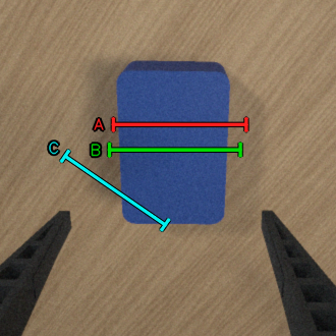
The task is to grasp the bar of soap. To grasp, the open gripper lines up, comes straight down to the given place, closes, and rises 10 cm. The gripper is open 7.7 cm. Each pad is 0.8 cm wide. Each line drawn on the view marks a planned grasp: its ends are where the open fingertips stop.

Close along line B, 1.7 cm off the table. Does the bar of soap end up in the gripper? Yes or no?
Yes
